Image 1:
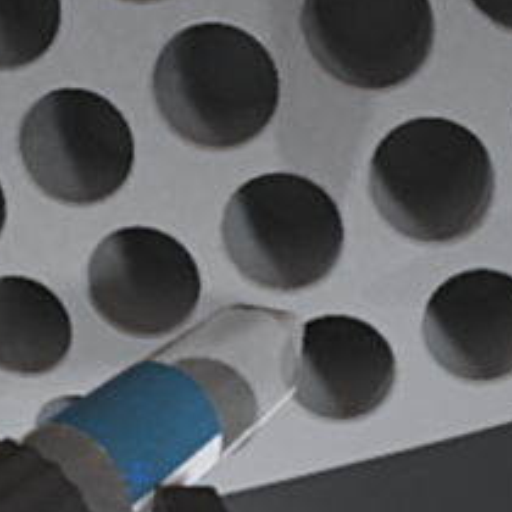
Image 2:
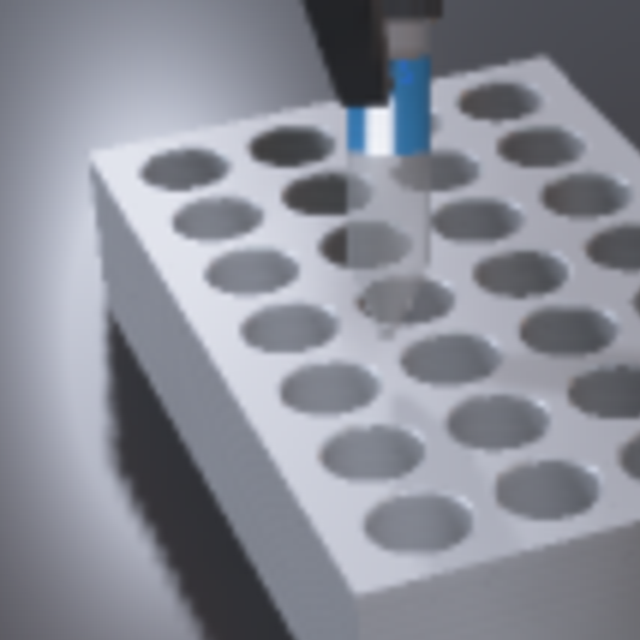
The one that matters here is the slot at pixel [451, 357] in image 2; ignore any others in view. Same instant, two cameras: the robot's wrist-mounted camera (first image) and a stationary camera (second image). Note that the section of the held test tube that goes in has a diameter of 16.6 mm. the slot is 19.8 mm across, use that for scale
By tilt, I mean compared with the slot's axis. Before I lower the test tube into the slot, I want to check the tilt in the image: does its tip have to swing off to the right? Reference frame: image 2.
Yes
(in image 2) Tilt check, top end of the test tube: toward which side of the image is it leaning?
Right
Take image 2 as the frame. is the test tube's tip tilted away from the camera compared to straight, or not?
no
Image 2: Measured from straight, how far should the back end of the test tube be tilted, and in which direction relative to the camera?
19°, toward the camera
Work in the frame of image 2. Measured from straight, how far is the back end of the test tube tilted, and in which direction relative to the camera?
19°, away from the camera
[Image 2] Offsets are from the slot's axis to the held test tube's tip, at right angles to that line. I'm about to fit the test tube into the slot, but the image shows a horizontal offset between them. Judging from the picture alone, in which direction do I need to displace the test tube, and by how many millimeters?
Right, 12.4 mm.
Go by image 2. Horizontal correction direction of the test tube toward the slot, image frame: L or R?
R
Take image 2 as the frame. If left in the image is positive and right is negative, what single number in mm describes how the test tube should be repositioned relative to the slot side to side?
-12.4 mm
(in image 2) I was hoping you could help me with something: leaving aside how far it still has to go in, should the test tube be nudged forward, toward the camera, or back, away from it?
back
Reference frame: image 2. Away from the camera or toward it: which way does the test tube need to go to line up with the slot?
away
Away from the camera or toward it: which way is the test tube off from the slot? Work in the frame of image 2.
toward
